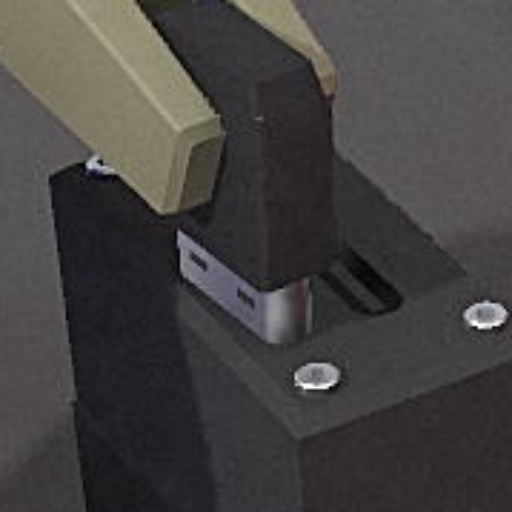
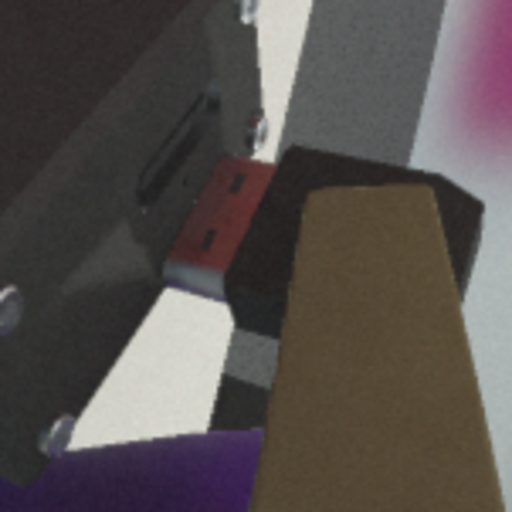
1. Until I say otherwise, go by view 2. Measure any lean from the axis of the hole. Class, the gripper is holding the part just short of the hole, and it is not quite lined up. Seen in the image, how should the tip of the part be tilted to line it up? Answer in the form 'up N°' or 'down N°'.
up 2°
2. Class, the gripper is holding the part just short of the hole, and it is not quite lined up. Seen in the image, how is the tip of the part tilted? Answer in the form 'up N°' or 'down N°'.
down 2°
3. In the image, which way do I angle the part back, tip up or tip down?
Tip up
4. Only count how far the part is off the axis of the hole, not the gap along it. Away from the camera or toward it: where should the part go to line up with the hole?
Toward it
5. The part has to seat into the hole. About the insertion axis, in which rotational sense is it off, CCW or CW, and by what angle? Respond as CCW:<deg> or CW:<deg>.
CCW:7
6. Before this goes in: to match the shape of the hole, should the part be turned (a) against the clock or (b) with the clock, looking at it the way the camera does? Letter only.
b
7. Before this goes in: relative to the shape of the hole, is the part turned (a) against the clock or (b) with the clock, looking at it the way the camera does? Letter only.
a
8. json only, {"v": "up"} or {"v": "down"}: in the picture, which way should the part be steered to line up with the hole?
{"v": "up"}
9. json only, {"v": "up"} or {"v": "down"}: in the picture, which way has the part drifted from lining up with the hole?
{"v": "down"}
